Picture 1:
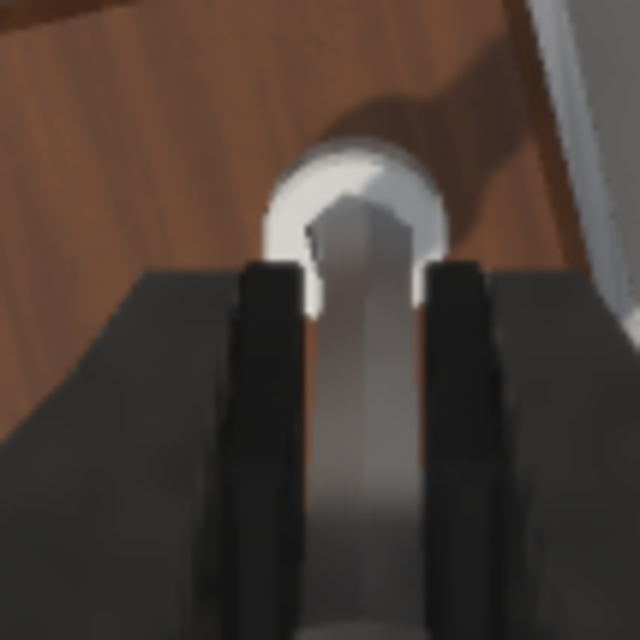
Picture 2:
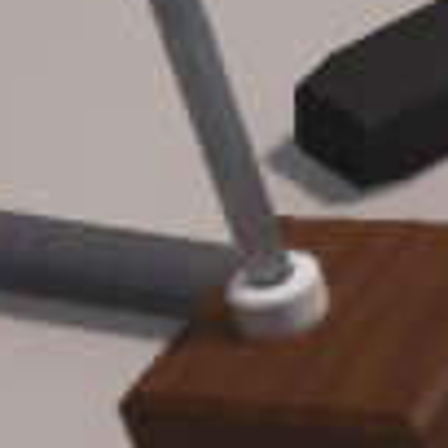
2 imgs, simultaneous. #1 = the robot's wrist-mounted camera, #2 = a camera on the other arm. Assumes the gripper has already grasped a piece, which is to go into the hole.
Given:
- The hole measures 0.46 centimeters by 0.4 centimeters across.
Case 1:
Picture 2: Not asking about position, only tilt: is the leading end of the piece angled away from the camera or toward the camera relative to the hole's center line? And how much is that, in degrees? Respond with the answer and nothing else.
0°
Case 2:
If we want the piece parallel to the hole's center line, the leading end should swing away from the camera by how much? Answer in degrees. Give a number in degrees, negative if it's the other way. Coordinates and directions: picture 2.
0
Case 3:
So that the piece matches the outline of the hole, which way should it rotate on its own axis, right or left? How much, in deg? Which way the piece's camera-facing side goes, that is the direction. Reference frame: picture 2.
Right, 14°
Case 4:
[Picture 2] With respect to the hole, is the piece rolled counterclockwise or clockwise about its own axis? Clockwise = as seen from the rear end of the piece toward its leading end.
Clockwise
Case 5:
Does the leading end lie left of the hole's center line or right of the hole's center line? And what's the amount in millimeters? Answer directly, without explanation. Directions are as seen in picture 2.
Left, 0.1 mm
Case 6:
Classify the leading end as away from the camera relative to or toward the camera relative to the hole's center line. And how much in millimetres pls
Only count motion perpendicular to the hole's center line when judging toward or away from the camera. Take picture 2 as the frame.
Away, 0.6 mm
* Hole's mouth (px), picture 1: (355, 242)
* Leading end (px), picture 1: (367, 249)
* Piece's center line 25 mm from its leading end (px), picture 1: (365, 393)
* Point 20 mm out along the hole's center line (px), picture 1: (352, 352)
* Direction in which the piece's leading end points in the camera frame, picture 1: [0.00, -0.28, 0.96]
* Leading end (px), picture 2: (268, 270)
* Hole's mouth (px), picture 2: (271, 275)
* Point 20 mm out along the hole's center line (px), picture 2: (198, 65)
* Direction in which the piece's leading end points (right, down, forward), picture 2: [0.29, 0.84, 0.46]
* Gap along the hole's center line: 0.1 mm
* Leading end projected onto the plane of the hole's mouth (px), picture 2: (269, 272)
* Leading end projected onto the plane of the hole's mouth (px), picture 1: (367, 248)
